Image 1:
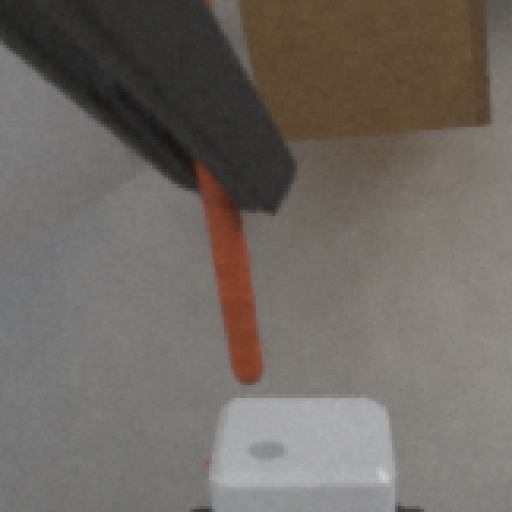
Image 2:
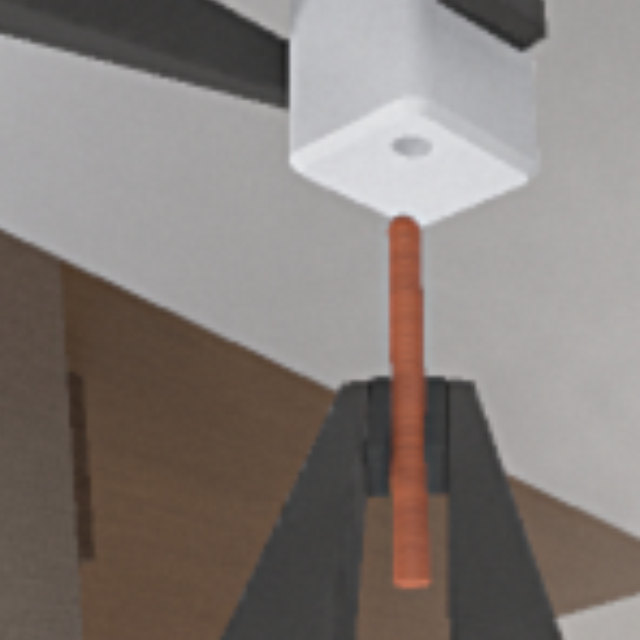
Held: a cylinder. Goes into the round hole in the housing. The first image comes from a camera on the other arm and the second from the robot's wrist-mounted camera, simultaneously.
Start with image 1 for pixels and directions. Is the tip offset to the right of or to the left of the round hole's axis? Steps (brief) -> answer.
Tip at (250, 382), round hole at (267, 450)
Gap along the axis ≈ 11.4 mm
Pushed straight in, it lands at (256, 461)
Its miss has a component of 11.6 px to the left
Scale that way ≈ 7.43 px/mm
Offset = 11.6 / 7.43 = 1.6 mm
Answer: left
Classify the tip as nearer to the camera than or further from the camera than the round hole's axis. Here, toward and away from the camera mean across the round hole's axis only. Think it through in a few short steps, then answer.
Image 1: tip at (250, 382), round hole at (267, 450)
Image 2: tip at (404, 216), round hole at (412, 146)
Let g be the gap along the axis, d the offset away from image 1's camera, and s the offset to the right in image 1
s ≈ -1.6 mm
In image 1 it looks 8.6 mm out along the axis: 0.88 g + 0.48 d = 8.6
In image 2 it looks -1.2 mm across the axis (right is positive): 0.76 d - 0.65 s = -1.2
Solving: g = 11.4 mm, d = -2.9 mm
Answer: nearer
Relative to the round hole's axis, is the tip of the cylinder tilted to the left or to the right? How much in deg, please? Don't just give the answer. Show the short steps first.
Tip at (250, 382)
20 mm back along its center line: (224, 220)
If it were straight, that would be at (236, 217)
The difference has a component of 12.3 px to the left
At about 9.07 px/mm, that's 12.3 / 9.07 = 1.4 mm
Its tail end leans asin(1.4 / 20) = 4° that way, so its tip points to the right
Answer: 4 degrees right
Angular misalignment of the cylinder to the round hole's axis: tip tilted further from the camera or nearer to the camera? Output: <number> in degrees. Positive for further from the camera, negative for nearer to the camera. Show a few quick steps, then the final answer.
Tip at (250, 382)
20 mm back along its center line: (224, 220)
If it were straight, that would be at (236, 217)
The difference has a component of 2.7 px nearer to the camera
At about 2.41 px/mm, that's 2.7 / 2.41 = 1.1 mm
Its tail end leans asin(1.1 / 20) = 3° that way, so its tip points further from the camera
Answer: 3
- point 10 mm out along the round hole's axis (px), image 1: (262, 382)
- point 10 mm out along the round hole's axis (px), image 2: (414, 218)
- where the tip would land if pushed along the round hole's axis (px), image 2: (402, 133)
